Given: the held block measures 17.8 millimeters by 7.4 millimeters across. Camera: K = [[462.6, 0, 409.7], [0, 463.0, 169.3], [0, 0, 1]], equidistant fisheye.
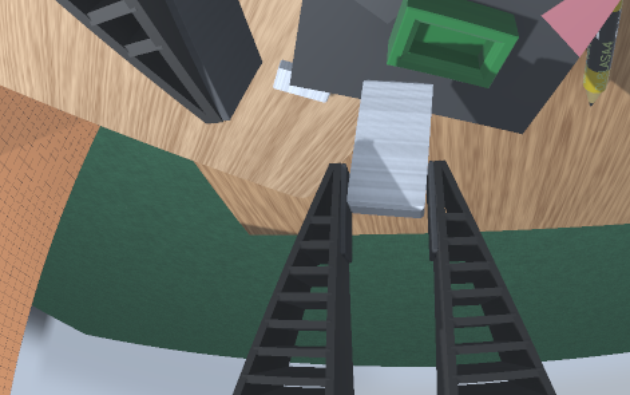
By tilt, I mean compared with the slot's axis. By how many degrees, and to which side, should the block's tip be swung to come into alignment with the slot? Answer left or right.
4 degrees, left
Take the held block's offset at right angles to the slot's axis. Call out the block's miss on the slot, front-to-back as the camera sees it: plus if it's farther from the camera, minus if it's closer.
+3.1 mm
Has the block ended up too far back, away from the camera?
Yes
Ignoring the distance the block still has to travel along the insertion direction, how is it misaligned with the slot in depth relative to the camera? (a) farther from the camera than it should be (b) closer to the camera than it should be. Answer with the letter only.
a
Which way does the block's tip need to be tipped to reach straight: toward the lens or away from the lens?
Away from the lens, by 12°.
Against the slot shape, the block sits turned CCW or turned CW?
CCW
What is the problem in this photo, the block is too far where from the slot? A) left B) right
A
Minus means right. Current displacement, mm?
14.3 mm
